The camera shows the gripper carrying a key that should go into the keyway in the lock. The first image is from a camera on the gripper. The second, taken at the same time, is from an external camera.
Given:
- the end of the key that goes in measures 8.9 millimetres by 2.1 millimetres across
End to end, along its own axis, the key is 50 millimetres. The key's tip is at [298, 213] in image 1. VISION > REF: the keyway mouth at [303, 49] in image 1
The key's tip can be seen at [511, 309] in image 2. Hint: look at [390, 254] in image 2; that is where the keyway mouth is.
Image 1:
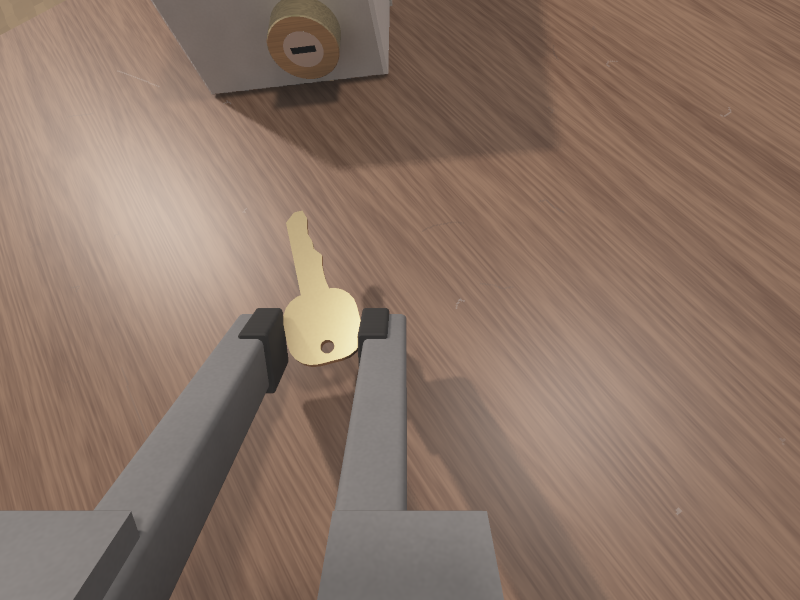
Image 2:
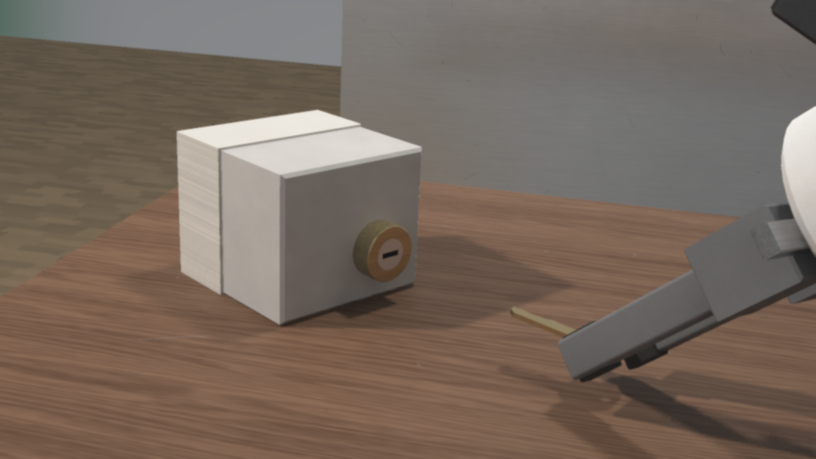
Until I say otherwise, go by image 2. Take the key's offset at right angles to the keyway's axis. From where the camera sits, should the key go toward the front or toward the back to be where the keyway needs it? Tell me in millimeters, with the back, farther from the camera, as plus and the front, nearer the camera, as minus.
-4.9 mm
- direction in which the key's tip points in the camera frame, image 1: [-0.26, -0.91, 0.31]
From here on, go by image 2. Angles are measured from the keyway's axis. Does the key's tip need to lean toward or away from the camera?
It needs to lean away from the camera.
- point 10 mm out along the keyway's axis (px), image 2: [405, 260]
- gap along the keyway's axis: 71.1 mm
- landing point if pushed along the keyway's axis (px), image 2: [396, 258]
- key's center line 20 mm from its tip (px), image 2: [555, 327]
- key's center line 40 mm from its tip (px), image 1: [324, 330]
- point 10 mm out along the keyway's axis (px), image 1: [301, 68]
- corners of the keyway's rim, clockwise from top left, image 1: [290, 48], [314, 45], [316, 51], [292, 54]
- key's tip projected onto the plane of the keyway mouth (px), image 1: [316, 55]
